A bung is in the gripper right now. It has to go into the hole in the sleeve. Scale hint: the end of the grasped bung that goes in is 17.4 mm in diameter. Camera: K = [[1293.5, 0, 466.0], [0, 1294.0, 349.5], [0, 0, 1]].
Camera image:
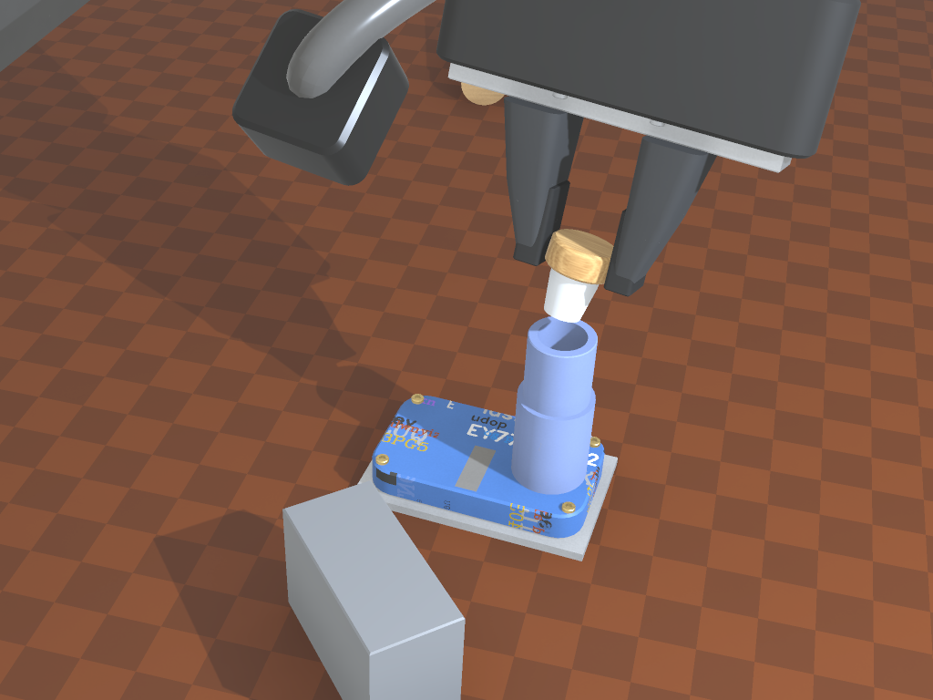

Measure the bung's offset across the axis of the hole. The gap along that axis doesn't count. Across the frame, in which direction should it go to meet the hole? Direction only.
right

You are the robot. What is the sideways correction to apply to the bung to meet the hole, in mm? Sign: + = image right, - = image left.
+1.1 mm

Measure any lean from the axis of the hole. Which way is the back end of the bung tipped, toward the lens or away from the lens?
Away from the lens

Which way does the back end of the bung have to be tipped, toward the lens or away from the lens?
Toward the lens

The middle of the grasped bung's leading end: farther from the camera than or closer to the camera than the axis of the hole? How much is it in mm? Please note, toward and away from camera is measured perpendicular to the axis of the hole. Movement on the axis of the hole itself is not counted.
Closer, 0.8 mm

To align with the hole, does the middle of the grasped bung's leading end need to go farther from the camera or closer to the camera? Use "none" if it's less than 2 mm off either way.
none

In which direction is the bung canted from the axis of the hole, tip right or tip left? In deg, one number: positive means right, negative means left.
-13

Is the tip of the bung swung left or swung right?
It's swung left.
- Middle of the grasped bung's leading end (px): (562,313)
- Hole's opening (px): (562,335)
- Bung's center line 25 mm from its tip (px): (584,249)
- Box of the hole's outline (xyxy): [537, 320, 587, 351]
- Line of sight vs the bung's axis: 69 deg
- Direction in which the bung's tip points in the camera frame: [-0.28, 0.87, 0.41]
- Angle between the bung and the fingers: 6 deg
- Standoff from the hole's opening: 10.3 mm
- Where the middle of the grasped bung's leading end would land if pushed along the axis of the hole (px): (559,336)
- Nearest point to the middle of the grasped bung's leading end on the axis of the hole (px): (565,312)
